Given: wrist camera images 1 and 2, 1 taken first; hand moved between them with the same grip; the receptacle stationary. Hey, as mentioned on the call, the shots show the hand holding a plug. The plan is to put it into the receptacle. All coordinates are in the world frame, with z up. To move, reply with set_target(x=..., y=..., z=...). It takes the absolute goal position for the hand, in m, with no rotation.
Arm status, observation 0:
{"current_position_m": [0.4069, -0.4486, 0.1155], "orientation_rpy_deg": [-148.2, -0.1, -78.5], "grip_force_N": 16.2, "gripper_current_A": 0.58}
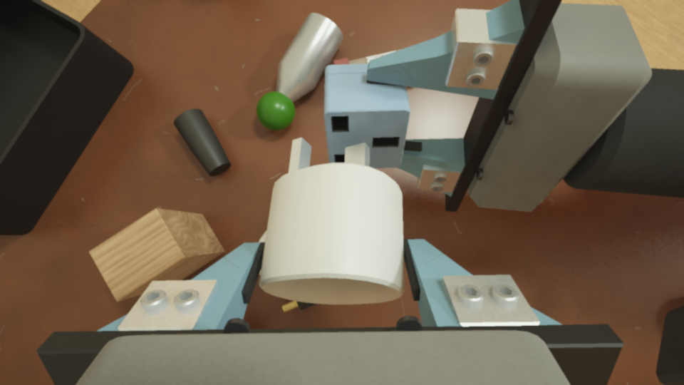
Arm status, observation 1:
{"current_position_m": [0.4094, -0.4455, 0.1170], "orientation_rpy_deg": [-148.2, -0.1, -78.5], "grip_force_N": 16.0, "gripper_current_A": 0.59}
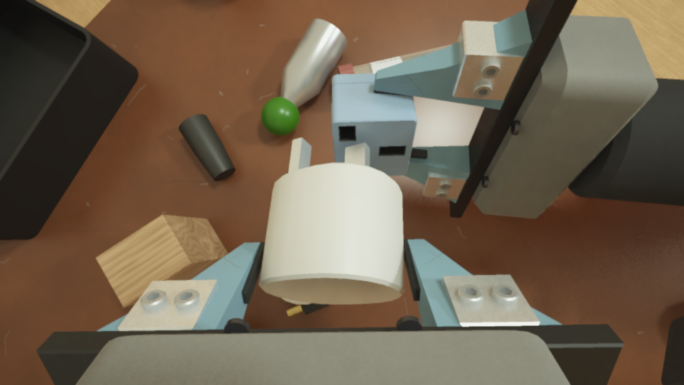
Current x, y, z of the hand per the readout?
[0.4094, -0.4455, 0.1170]

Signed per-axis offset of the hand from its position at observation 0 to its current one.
[0.0025, 0.0031, 0.0015]
